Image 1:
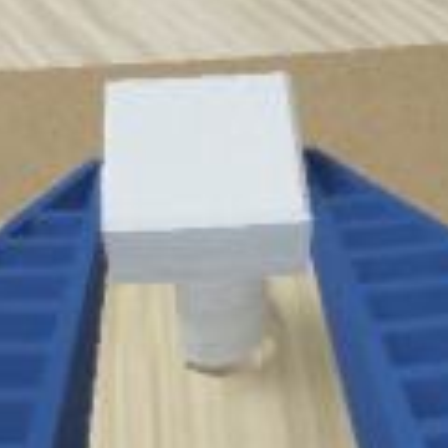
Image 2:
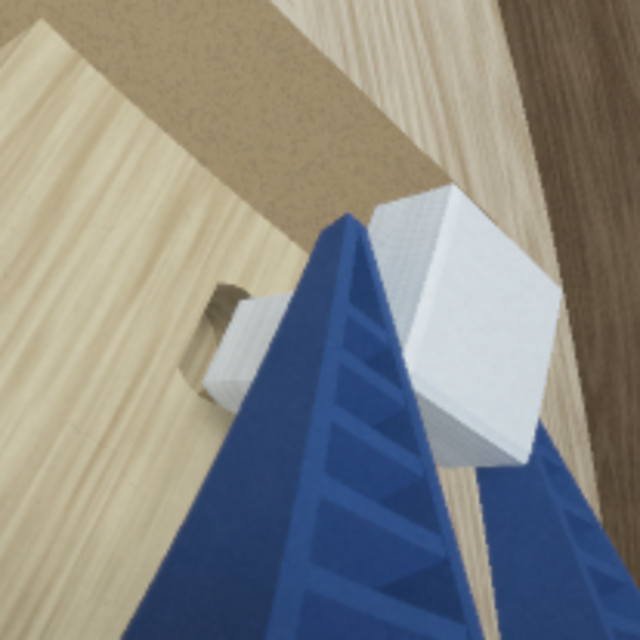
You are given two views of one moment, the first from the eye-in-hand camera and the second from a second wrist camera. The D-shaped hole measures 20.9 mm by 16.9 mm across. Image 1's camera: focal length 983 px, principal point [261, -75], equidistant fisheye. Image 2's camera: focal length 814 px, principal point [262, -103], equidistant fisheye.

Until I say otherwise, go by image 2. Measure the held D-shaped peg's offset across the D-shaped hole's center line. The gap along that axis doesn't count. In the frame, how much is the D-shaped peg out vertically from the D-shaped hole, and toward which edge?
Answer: 2.4 mm, toward the bottom edge
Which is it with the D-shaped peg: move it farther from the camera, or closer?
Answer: Move it farther from the camera, 3.3 mm.
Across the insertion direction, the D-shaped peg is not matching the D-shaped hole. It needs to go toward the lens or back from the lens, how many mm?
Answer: Back from the lens, 3.3 mm.
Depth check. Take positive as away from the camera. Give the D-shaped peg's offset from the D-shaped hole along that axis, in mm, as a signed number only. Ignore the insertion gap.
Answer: -3.3
